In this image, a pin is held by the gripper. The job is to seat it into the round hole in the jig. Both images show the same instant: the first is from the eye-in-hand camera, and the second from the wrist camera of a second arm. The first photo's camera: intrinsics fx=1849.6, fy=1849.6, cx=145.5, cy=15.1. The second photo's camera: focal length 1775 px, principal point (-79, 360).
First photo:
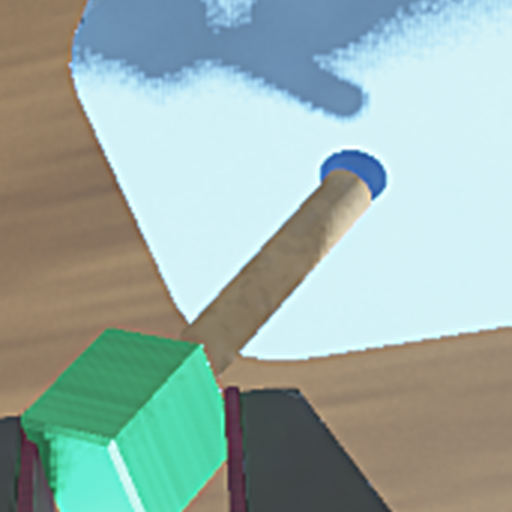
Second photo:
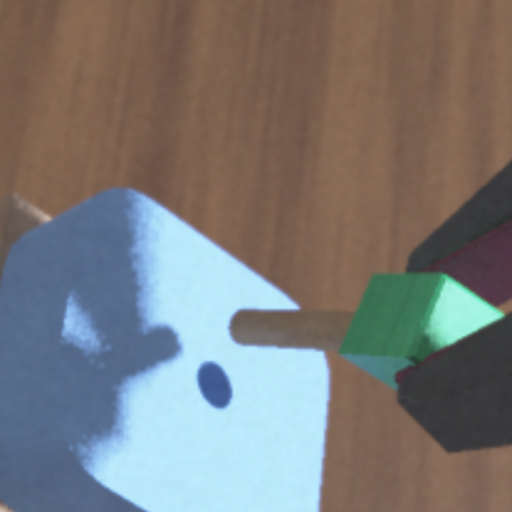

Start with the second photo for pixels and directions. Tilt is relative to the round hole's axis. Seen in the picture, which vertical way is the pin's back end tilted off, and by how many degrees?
Down, 15°

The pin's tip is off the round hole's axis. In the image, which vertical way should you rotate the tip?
Down

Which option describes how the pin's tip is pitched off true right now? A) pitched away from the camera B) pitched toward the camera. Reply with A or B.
A

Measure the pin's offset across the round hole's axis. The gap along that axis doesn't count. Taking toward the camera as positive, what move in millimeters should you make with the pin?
-2.3 mm
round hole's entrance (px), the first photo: (353, 177)
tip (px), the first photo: (350, 188)
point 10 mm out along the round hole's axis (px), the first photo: (343, 241)
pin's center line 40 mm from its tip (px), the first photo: (88, 477)
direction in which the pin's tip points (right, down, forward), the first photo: [0.59, -0.51, 0.63]
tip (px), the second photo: (242, 327)
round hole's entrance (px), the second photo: (214, 385)
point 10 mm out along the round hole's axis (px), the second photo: (272, 361)
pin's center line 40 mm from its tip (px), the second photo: (456, 336)
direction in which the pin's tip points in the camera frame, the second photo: [-0.41, -0.04, 0.91]
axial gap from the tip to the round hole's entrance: 9.6 mm
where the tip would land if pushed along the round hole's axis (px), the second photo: (187, 350)
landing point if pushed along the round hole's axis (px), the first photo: (359, 127)

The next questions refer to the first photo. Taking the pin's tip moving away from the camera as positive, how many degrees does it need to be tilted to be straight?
7°

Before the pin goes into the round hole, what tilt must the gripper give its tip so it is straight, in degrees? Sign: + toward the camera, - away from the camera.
-7°
